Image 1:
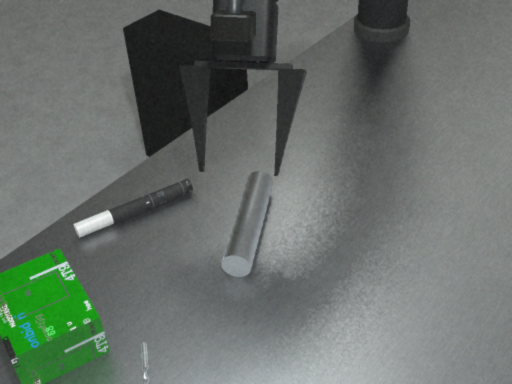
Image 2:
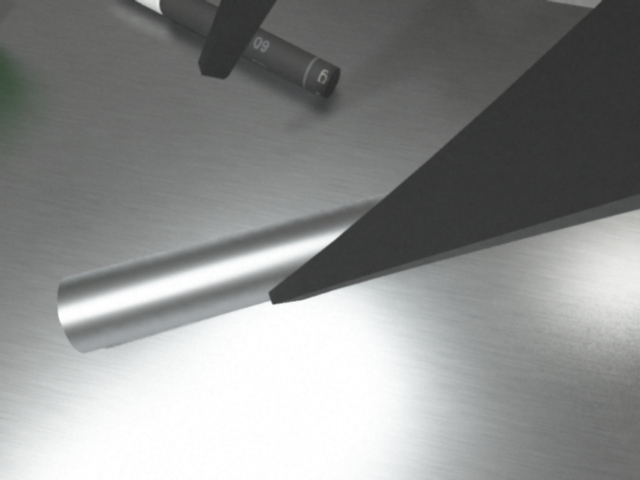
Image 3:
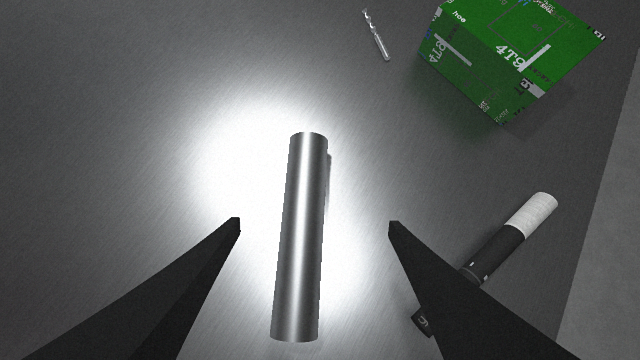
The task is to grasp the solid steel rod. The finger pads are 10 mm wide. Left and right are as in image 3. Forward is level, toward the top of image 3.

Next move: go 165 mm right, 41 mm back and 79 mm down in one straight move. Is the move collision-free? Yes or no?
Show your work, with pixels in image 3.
Path of the gripper's tip: (314, 226) to (535, 298)
Height above the table: 73 mm to -5 mm
After 142 mm, a finger hits the marker at (442, 292).
Answer: No
